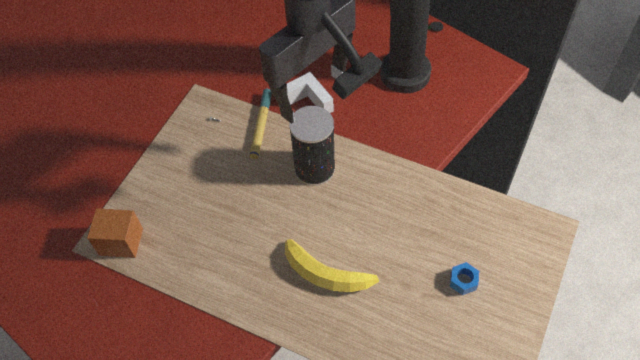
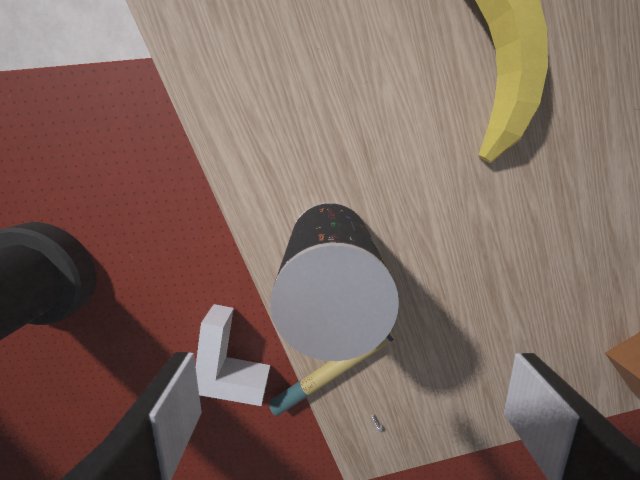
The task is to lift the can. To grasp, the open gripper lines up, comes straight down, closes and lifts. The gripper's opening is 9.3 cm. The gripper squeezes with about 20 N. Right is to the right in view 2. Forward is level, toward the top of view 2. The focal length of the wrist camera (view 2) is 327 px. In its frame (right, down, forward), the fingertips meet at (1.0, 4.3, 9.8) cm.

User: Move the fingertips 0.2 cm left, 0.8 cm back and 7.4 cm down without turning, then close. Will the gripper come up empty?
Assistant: No

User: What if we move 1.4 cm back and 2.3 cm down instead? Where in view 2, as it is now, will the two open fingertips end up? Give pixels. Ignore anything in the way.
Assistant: (224, 371) and (469, 372)
